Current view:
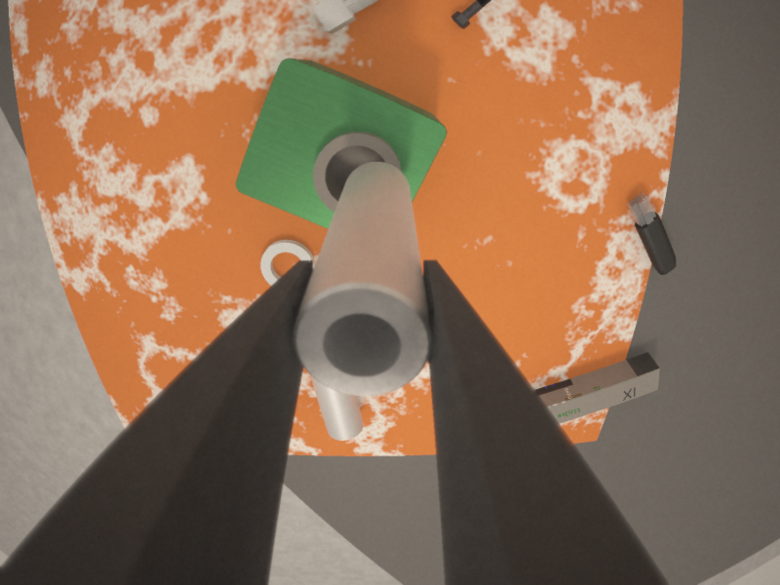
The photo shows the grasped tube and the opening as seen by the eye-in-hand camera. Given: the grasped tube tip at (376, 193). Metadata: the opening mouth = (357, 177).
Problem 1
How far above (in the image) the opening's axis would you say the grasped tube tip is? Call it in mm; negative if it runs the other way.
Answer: -4.0
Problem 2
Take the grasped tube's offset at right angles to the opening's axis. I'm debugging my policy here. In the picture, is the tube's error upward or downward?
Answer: Downward
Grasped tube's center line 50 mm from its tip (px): (371, 243)
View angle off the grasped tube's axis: 16.0°
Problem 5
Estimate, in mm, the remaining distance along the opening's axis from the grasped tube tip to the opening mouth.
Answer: Unclear when looking along the axis: roughly 0 to 15 mm. A side view would settle it.
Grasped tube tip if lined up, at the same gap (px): (354, 184)
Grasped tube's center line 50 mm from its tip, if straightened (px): (371, 243)
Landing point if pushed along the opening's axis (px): (377, 186)
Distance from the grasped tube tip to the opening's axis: 9.2 mm
